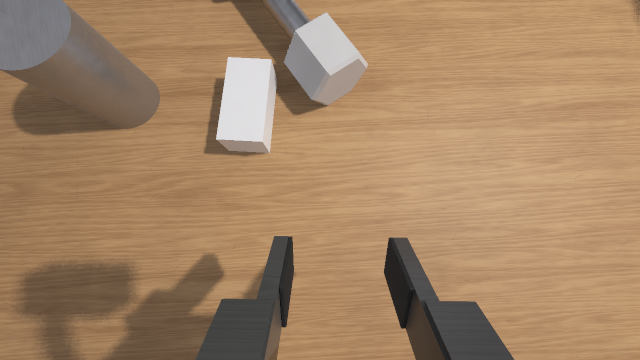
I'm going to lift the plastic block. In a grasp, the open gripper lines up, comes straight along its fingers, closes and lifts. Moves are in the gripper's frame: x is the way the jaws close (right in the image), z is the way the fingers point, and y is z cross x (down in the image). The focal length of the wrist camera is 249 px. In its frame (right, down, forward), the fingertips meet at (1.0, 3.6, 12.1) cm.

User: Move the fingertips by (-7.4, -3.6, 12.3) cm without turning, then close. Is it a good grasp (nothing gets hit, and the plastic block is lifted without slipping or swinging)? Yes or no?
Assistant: Yes
